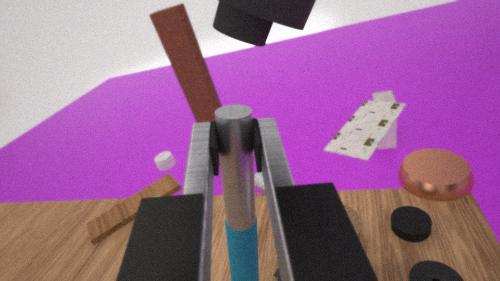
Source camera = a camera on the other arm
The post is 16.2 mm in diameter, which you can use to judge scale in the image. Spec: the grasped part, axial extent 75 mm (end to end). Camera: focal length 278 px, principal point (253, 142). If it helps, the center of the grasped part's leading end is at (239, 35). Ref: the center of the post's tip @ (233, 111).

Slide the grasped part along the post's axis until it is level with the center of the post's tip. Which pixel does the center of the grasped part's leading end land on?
(242, 111)
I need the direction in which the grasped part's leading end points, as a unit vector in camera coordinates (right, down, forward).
[-0.34, 0.82, 0.46]
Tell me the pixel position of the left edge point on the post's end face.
(214, 112)
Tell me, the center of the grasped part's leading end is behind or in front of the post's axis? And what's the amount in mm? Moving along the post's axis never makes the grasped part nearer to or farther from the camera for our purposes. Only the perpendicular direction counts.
0.9 mm in front
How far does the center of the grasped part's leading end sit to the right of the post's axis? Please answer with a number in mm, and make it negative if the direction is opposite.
4.1
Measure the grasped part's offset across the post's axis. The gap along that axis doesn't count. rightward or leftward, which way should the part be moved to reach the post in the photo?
leftward
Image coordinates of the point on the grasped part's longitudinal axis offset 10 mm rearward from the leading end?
(247, 8)
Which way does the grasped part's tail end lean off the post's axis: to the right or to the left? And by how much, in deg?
21° right
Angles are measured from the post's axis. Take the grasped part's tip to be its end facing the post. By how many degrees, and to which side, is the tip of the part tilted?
21° to the left
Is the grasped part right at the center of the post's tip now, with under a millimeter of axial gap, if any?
no
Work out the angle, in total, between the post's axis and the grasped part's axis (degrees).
21
